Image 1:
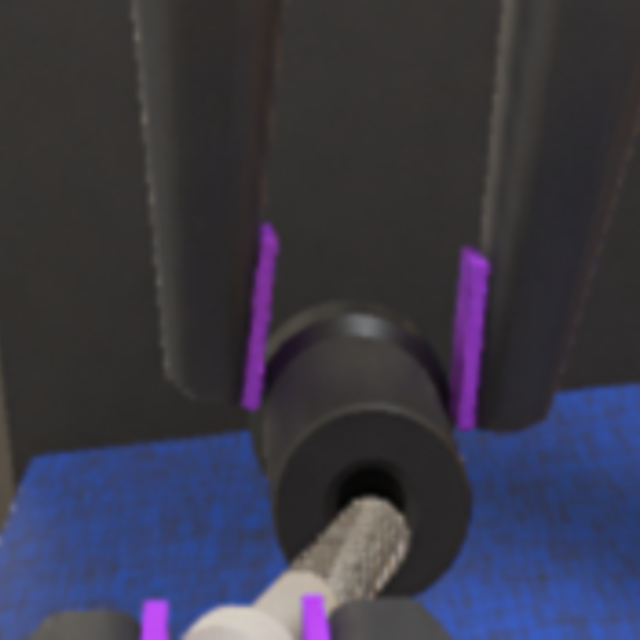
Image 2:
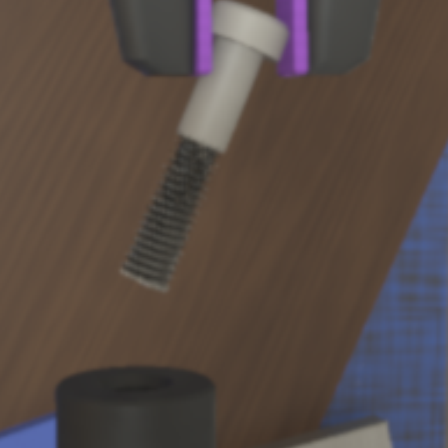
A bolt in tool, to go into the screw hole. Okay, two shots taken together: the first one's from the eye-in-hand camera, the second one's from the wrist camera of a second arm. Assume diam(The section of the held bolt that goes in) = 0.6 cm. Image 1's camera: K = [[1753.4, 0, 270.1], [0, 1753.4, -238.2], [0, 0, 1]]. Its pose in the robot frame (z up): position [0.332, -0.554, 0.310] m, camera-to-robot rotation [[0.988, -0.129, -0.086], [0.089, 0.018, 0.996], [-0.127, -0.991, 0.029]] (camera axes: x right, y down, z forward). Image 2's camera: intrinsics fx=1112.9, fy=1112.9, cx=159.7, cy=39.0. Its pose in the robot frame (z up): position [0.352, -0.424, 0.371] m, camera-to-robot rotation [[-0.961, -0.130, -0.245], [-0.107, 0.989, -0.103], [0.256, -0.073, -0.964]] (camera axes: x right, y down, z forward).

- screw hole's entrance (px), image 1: (371, 507)
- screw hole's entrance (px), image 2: (135, 382)
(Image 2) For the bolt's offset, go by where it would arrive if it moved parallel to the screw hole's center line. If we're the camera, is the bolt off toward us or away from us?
toward us
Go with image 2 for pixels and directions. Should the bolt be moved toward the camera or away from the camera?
away from the camera
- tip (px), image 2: (143, 281)
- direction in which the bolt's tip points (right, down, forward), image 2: [-0.38, 0.92, -0.08]
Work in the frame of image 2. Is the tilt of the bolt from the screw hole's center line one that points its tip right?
no
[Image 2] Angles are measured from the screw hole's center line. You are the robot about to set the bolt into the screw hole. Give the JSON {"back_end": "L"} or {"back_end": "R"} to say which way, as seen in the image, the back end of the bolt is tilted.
{"back_end": "R"}
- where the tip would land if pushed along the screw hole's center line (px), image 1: (362, 482)
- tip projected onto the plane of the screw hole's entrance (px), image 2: (144, 386)
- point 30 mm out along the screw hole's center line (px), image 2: (132, 111)
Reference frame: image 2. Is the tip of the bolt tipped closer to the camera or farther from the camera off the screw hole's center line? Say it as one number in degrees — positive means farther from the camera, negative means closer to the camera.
0
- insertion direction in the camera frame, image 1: [-0.03, 0.03, 1.00]
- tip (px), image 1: (374, 535)
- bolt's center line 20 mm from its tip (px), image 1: (287, 631)
